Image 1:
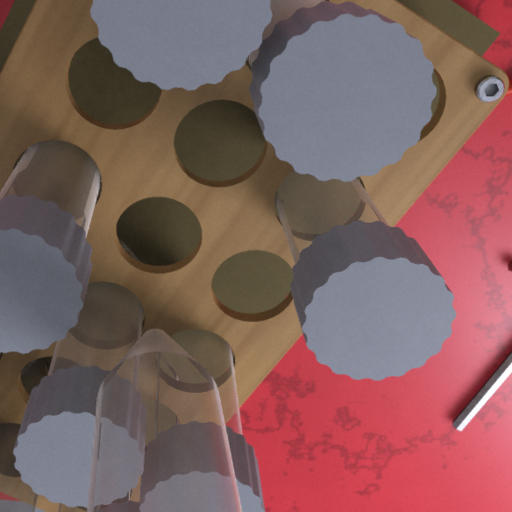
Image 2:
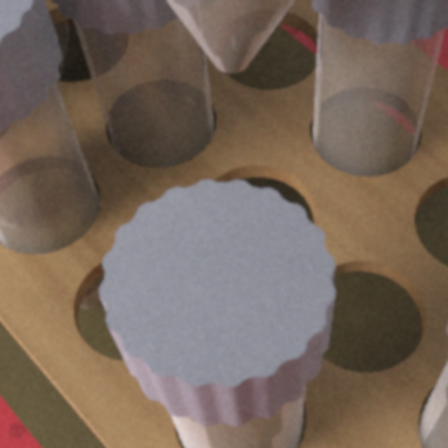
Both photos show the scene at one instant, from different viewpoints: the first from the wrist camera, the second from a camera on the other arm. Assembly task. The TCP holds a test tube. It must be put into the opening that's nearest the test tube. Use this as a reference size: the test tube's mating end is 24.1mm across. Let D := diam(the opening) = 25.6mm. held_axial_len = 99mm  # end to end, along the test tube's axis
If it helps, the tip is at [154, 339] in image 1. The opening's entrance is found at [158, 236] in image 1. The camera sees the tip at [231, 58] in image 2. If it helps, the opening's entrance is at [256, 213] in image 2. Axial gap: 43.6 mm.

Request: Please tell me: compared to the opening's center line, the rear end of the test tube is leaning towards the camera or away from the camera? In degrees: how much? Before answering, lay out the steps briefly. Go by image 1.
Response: If it were straight, the test tube would be seen about 38° from end-on
It's seen about 34° from end-on
Its rear end leans 38 - 34 = 4° towards the camera, so its tip points away from the camera
=> towards, 4°
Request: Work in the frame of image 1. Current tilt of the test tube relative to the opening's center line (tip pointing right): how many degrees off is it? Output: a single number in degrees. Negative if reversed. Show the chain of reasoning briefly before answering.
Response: Tip at [154, 339]
30 mm back along its center line: [159, 434]
If it were straight, that would be at [149, 444]
The difference has a component of 9.5 px right
At about 5.45 px/mm, that's 9.5 / 5.45 = 1.7 mm
Its rear end leans asin(1.7 / 30) = 3° that way, so its tip points left
=> -3
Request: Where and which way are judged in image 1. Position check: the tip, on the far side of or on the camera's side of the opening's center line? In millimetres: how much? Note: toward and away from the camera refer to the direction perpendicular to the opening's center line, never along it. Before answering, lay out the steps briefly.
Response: Image 1: tip at [154, 339], opening at [158, 236]
Image 2: tip at [231, 58], opening at [256, 213]
Let g be the gap along the axis, d the offset away from image 1's camera, and s the offset to the right in image 1
s ≈ 0.5 mm
In image 1 it looks 23.6 mm out along the axis: 0.49 g + 0.87 d = 23.6
In image 2 it looks -2.7 mm across the axis (right is positive): -0.92 d - 0.4 s = -2.7
Solving: g = 43.3 mm, d = 2.7 mm
=> far side, 2.7 mm
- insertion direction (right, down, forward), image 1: [0.04, -0.39, 0.92]
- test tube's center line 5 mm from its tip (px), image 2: [231, 36]
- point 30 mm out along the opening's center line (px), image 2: [250, 117]
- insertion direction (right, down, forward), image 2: [0.00, 0.39, 0.92]
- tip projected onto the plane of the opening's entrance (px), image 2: [244, 211]
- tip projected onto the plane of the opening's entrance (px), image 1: [159, 244]
